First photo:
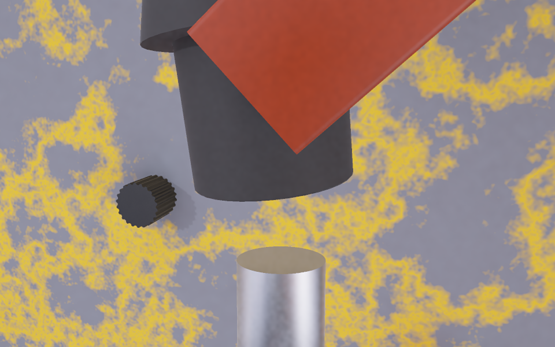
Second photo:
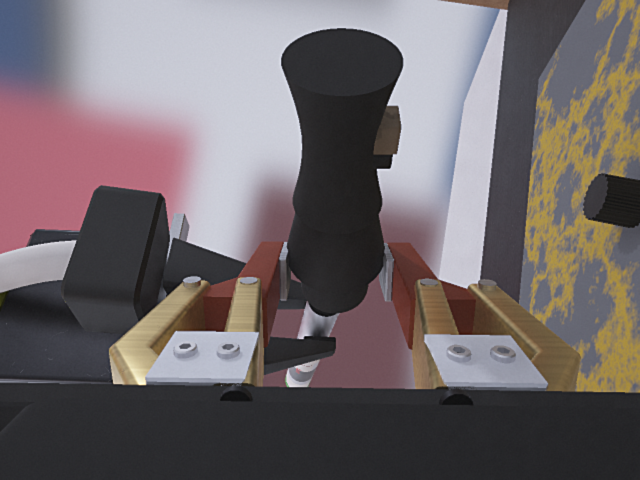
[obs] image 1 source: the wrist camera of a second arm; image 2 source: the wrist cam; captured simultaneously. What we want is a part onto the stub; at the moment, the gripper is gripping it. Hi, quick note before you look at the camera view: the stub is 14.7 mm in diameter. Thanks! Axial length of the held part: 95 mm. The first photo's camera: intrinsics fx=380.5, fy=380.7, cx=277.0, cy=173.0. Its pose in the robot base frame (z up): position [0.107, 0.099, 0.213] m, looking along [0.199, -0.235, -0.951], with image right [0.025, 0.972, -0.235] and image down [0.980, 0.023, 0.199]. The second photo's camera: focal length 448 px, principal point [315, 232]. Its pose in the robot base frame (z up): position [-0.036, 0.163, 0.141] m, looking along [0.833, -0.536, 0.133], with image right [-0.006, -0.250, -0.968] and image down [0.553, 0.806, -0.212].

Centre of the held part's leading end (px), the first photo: [273, 178]
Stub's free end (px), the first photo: [281, 258]
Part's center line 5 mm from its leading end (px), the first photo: [270, 148]
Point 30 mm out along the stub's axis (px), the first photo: [281, 74]
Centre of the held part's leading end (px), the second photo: [334, 283]
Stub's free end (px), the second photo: [325, 299]
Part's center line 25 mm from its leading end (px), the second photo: [335, 245]
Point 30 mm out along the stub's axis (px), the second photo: [337, 266]
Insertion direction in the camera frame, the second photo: [-0.12, 0.52, 0.84]
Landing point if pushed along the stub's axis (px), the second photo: [329, 297]
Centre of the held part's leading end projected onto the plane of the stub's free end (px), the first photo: [273, 255]

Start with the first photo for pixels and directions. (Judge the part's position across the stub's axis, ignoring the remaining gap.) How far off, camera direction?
1.7 mm too far from the camera.

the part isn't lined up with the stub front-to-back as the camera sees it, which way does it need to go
forward, toward the camera

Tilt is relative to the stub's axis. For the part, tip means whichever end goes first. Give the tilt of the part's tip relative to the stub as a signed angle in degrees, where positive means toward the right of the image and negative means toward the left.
+6°

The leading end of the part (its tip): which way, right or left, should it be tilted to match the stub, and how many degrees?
Left, 6°

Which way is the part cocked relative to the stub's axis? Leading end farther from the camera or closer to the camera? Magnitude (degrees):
8° farther

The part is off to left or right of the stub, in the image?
Left

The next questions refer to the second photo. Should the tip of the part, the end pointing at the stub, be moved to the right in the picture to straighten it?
No
